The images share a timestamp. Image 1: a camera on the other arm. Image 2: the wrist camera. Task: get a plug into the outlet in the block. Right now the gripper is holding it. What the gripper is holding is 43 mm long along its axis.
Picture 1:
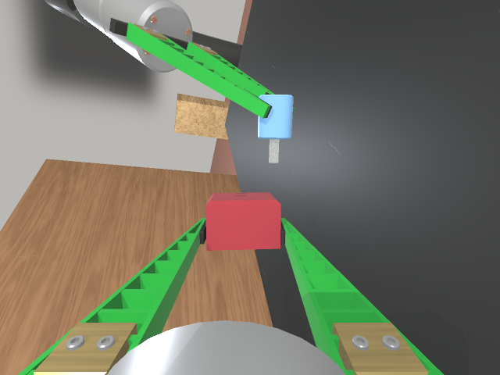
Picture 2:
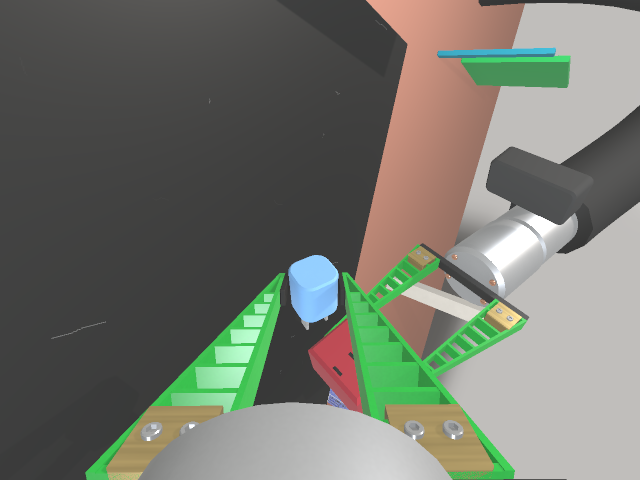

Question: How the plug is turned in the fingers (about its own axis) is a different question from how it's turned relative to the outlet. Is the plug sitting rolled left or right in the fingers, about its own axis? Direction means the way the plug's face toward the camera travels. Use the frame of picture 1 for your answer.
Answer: Right
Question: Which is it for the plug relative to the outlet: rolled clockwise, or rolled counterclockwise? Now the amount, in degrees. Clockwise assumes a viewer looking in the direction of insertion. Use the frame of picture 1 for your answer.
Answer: Clockwise, 9°
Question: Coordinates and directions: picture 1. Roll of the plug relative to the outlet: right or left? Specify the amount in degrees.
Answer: Left, 9°
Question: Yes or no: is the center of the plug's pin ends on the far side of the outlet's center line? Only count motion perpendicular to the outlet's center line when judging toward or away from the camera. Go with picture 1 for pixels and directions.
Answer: Yes
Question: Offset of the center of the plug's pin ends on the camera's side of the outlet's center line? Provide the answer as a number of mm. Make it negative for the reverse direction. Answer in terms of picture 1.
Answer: -3
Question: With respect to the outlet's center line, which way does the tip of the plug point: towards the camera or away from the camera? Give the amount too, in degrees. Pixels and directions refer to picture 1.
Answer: Away, 8°
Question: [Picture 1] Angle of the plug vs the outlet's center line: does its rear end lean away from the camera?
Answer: No
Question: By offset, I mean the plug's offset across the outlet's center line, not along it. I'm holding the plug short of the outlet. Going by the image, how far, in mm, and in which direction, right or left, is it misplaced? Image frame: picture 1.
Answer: 23 mm, right
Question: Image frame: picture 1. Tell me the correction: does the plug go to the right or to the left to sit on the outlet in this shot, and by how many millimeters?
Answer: To the left, 23 millimeters
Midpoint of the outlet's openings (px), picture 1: (240, 194)
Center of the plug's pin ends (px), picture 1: (273, 161)
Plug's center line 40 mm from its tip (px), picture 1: (275, 100)
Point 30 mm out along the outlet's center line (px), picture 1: (240, 150)
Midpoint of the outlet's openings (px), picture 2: (345, 363)
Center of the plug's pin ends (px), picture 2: (314, 321)
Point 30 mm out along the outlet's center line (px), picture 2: (342, 340)
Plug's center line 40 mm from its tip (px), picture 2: (313, 275)
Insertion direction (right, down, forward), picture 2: [0.11, 0.69, 0.72]
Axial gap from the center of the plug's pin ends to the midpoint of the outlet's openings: 22 mm
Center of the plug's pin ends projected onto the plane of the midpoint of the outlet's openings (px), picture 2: (319, 339)
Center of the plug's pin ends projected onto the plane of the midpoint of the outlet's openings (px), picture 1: (273, 193)
